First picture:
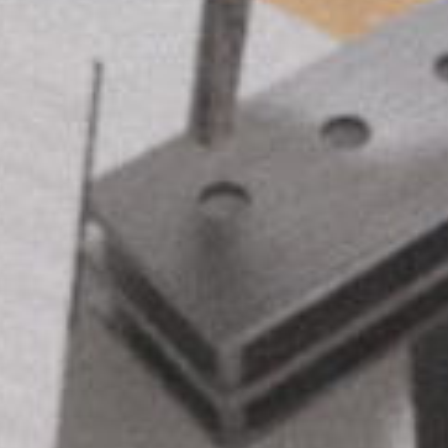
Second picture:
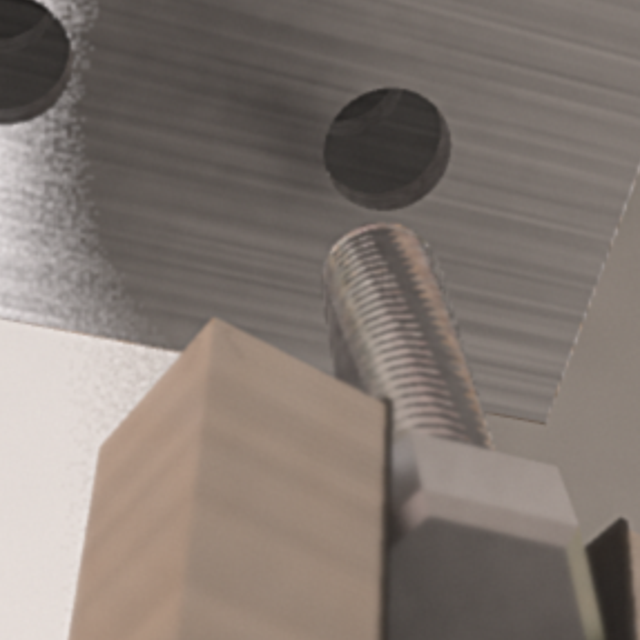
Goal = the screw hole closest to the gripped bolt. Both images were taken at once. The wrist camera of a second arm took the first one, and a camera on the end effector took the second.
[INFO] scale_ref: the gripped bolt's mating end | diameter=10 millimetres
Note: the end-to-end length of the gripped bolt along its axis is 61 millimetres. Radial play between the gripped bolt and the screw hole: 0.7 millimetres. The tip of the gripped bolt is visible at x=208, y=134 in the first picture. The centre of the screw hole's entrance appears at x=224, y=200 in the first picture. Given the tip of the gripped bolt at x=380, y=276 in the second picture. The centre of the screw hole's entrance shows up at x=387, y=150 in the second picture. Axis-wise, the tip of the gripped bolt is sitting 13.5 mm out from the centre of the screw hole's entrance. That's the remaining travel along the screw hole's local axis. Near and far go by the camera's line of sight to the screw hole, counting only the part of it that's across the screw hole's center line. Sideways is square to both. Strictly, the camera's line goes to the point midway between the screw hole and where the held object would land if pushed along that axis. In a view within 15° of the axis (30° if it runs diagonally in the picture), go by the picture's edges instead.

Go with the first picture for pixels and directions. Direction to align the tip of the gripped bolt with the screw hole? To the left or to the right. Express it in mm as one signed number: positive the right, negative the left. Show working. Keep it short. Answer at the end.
Leading end at x=208, y=134, screw hole at x=224, y=200
Gap along the axis ≈ 13.5 mm
Pushed straight in, it lands at x=210, y=180
Its miss has a component of 13.1 px to the left
Scale that way ≈ 4.72 px/mm
Offset = 13.1 / 4.72 = 2.8 mm
=> +2.8

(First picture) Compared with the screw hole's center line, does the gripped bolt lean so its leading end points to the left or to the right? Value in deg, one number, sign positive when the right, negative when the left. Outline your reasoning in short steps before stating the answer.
Leading end at x=208, y=134
30 mm back along its center line: x=224, y=20
If it were straight, that would be at x=203, y=24
The difference has a component of 20.5 px to the right
At about 5.14 px/mm, that's 20.5 / 5.14 = 4.0 mm
Its tail end leans asin(4.0 / 30) = 8° that way, so its leading end points to the left
=> -8

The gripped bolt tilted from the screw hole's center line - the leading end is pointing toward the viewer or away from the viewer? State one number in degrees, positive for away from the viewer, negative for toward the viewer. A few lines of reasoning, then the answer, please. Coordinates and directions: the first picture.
Leading end at x=208, y=134
30 mm back along its center line: x=224, y=20
If it were straight, that would be at x=203, y=24
The difference has a component of 4.8 px away from the viewer
At about 3.34 px/mm, that's 4.8 / 3.34 = 1.4 mm
Its tail end leans asin(1.4 / 30) = 3° that way, so its leading end points toward the viewer
=> -3

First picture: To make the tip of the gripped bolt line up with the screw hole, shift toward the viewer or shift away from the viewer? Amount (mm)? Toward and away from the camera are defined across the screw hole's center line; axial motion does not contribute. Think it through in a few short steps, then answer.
The first picture: leading end at x=208, y=134, screw hole at x=224, y=200
The second picture: leading end at x=380, y=276, screw hole at x=387, y=150
Let g be the gap along the axis, d the offset away from the first picture's camera, and s the offset to the right in the first picture
s ≈ -2.8 mm
In the first picture it looks 13.8 mm out along the axis: 0.68 g + 0.73 d = 13.8
In the second picture it looks -5.7 mm across the axis (right is positive): -0.99 d - 0.16 s = -5.7
Solving: g = 13.6 mm, d = 6.2 mm
=> Toward, 6.2 mm
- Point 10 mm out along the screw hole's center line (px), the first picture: x=223, y=167
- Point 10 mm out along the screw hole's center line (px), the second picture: x=411, y=190
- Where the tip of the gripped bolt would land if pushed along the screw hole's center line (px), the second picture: x=351, y=217

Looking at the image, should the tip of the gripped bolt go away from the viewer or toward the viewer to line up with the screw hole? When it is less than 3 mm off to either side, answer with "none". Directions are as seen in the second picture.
Toward

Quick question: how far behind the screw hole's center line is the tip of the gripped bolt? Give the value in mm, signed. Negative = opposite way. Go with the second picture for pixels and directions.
+4.0
